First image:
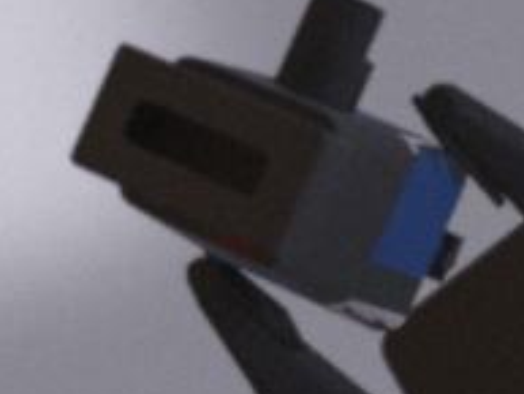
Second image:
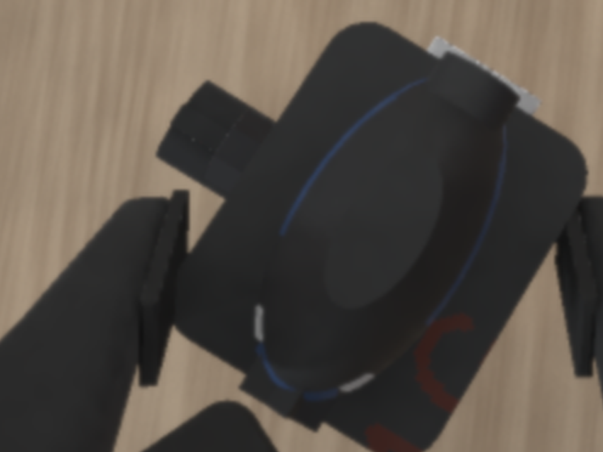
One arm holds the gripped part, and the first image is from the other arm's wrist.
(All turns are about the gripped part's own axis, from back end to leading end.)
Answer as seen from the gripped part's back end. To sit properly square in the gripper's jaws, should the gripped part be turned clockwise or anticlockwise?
Anticlockwise

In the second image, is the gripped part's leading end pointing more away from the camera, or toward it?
Away

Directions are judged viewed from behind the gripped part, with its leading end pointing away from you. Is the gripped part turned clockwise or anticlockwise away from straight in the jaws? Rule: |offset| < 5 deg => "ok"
Clockwise

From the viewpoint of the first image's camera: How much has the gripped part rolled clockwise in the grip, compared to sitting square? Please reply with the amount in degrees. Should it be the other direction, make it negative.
-31

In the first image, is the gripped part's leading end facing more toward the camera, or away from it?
Toward
